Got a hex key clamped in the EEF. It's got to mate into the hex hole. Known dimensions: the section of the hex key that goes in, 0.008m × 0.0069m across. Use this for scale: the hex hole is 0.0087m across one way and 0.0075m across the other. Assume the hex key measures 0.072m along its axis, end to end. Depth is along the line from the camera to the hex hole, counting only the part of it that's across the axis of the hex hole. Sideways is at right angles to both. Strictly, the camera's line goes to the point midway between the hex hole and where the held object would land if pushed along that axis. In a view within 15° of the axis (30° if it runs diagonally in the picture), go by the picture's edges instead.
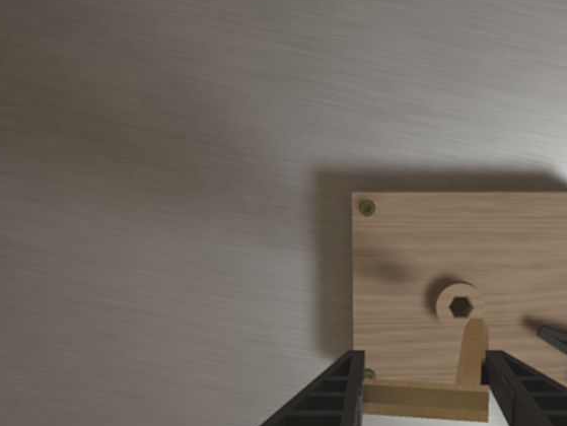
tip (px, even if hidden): (476, 328)
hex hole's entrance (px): (460, 307)
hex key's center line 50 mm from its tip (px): (472, 377)
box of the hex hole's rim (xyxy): [449, 297, 471, 317]
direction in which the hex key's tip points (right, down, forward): [0.18, -0.18, 0.97]
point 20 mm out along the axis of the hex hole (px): (468, 320)
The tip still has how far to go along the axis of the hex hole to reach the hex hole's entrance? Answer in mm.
Hard to tell from nearly end-on: roughly 6 to 29 mm. A side view would help.
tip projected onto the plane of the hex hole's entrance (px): (466, 311)
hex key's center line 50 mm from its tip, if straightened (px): (509, 380)
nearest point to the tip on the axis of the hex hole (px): (470, 323)
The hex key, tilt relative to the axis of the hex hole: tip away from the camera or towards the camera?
away
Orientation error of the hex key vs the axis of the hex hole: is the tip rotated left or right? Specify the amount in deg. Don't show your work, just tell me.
right, 8°
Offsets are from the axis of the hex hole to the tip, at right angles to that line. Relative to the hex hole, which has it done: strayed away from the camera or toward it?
away
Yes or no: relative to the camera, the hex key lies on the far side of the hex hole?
Yes
